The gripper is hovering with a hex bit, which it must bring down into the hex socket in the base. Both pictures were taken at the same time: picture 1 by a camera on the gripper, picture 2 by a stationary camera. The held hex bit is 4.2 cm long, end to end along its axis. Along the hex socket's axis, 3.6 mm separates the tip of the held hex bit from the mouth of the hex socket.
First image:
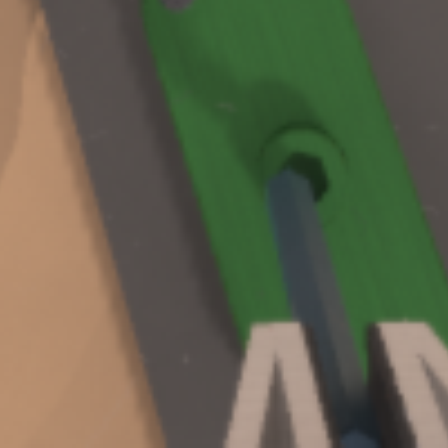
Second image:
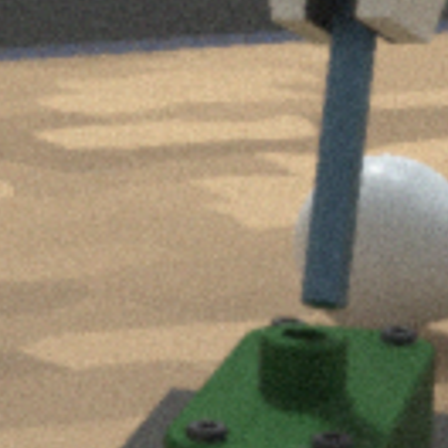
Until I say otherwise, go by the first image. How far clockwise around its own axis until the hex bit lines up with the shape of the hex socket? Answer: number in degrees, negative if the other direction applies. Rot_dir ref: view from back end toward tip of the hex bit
-19
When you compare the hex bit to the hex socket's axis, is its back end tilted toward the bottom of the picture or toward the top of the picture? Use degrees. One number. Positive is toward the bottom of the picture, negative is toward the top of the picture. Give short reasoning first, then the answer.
Tip at x=287, y=191
30 mm back along its center line: x=331, y=367
If it were straight, that would be at x=286, y=232
The difference has a component of 139.8 px toward the bottom of the picture
At about 12.17 px/mm, that's 139.8 / 12.17 = 11.5 mm
Its back end leans asin(11.5 / 30) = 23° that way, so its tip points toward the top of the picture
=> +23
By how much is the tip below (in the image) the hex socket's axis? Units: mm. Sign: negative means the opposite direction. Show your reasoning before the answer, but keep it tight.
Tip at x=287, y=191, hex socket at x=303, y=179
Gap along the axis ≈ 3.6 mm
Pushed straight in, it lands at x=287, y=187
Its miss has a component of 8.7 px toward the bottom of the picture
Scale that way ≈ 9.68 px/mm
Offset = 8.7 / 9.68 = 0.9 mm
=> +0.9
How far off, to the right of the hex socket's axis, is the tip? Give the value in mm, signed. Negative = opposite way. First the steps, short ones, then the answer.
Tip at x=287, y=191, hex socket at x=303, y=179
Gap along the axis ≈ 3.6 mm
Pushed straight in, it lands at x=287, y=187
Its miss has a component of 16.7 px to the left
Scale that way ≈ 8.62 px/mm
Offset = 16.7 / 8.62 = 1.9 mm
=> -1.9
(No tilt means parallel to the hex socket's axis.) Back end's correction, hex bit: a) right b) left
b
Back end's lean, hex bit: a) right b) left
a
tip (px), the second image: x=323, y=306
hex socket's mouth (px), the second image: x=304, y=334
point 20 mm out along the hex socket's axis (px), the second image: x=311, y=172
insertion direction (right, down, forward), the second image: [-0.04, 0.97, 0.23]
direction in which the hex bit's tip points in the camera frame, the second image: [-0.12, 0.98, -0.17]
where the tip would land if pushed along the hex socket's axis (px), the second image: x=321, y=335
